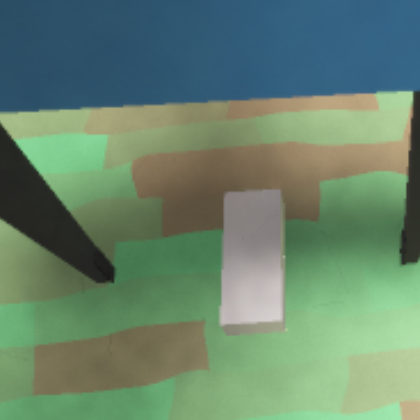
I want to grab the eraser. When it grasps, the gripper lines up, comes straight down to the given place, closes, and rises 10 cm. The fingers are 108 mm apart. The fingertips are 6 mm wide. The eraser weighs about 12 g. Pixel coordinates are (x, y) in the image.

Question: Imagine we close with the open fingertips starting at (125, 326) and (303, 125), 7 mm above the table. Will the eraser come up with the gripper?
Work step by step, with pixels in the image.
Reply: Way in: clear.
The fingers overlap it by 5 mm from their tips.
They meet a corner or a slope.
That's too steep for friction to hold.
Answer: No.
